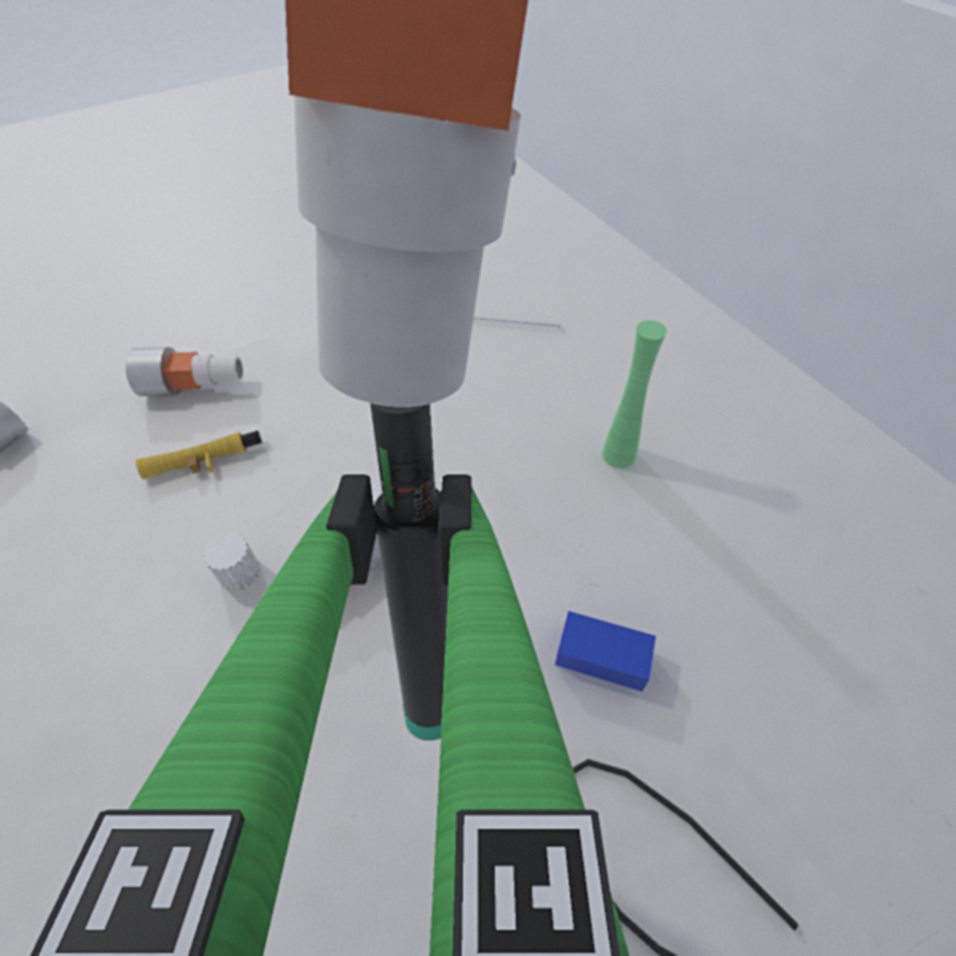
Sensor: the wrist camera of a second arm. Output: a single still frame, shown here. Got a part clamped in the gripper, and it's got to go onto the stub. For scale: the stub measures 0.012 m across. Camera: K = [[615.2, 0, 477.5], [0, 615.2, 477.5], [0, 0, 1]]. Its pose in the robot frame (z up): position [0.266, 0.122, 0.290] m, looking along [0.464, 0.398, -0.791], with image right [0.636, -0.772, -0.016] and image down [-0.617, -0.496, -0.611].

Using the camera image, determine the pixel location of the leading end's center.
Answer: (393,368)

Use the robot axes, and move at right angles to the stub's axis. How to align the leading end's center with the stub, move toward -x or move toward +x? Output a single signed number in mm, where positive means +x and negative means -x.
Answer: 28

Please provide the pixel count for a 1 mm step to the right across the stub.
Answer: 5.1

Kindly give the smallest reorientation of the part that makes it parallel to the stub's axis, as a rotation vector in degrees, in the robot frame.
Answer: [-5, -6, 2]

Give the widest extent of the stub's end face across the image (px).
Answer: 61

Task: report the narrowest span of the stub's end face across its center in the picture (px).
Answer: 33

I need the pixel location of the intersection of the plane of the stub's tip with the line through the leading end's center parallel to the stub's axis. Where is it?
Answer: (411,551)

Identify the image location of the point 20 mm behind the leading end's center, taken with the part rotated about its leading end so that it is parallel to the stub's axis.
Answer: (373,179)

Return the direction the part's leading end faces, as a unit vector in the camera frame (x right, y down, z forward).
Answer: [-0.14, 0.77, 0.62]

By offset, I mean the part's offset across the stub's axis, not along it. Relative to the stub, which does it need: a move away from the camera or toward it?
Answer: away

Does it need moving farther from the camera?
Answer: Yes.

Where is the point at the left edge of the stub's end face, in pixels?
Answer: (369,398)

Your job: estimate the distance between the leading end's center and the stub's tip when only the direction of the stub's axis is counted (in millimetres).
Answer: 30

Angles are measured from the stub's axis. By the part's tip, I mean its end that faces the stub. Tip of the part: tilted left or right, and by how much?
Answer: Left by 8°

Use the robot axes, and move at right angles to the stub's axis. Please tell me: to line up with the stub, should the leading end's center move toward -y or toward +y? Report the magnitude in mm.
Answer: 30 mm +y

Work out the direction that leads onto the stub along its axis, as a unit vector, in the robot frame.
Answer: [-0.17, -0.12, -0.98]

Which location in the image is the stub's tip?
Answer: (399,396)

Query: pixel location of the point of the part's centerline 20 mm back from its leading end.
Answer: (405,180)
